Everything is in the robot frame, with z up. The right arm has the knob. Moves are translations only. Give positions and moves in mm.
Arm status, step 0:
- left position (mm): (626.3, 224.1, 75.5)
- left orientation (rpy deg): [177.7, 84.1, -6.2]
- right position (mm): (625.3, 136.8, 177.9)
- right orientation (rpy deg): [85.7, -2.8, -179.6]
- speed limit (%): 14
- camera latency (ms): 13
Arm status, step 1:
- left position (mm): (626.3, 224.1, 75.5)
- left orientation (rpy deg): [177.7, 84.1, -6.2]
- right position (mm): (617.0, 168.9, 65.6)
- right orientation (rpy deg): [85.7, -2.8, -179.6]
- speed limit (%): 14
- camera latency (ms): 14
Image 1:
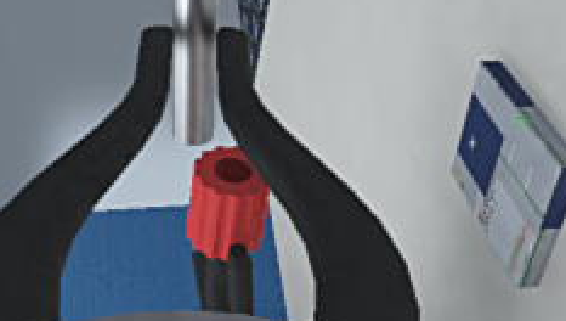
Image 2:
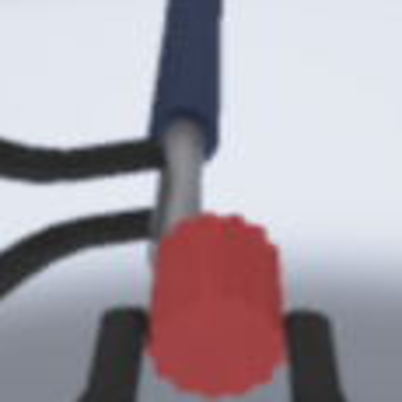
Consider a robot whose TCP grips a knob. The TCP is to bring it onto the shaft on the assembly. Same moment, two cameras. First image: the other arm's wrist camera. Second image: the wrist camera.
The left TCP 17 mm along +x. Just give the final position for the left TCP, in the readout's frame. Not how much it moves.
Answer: (643.3, 224.1, 75.5)

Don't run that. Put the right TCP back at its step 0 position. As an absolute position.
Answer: (625.3, 136.8, 177.9)
